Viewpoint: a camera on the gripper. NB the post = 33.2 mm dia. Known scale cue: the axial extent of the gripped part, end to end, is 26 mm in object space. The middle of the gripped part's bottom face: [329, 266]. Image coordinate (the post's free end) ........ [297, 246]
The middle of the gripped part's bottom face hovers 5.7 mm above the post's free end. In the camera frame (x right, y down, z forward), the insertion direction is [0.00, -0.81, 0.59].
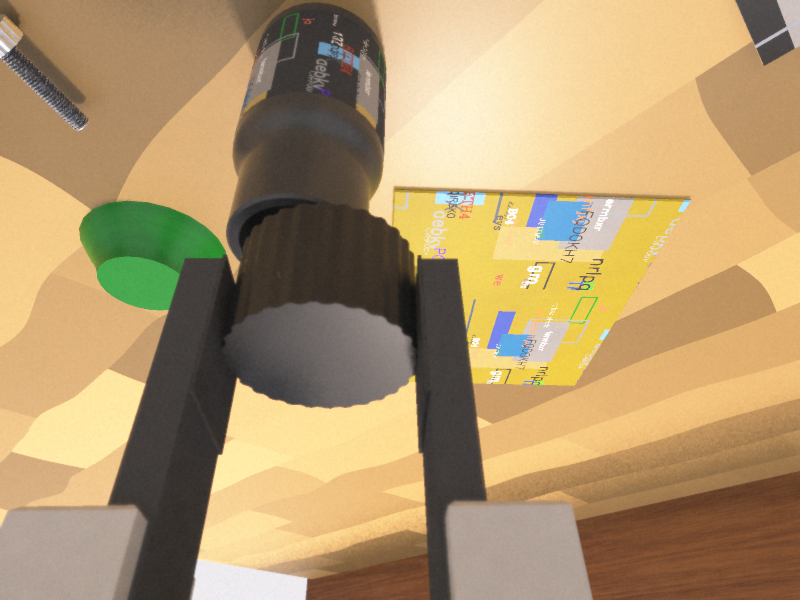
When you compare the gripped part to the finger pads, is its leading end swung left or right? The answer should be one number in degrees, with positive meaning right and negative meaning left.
0
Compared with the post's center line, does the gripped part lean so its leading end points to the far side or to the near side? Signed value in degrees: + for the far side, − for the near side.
3
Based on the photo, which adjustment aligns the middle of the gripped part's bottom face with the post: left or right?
left
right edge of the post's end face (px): [363, 255]
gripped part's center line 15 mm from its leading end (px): [325, 318]
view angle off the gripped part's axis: 48 degrees
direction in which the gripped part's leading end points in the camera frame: [-0.01, -0.78, 0.62]
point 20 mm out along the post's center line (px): [287, 316]
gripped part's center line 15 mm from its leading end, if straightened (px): [324, 320]
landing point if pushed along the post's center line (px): [331, 247]
